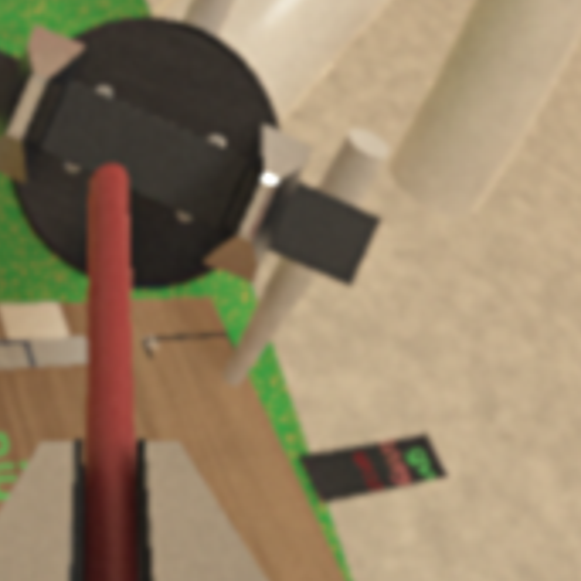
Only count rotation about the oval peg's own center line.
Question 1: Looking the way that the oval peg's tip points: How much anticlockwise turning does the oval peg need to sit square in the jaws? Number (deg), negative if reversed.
+16

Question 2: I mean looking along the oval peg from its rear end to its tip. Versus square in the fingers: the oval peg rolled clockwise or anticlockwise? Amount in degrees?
clockwise, 16°

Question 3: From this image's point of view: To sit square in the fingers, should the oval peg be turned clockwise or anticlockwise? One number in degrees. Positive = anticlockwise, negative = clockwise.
+16

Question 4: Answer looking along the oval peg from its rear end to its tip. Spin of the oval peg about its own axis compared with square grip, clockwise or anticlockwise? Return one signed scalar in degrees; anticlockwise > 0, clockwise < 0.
-16
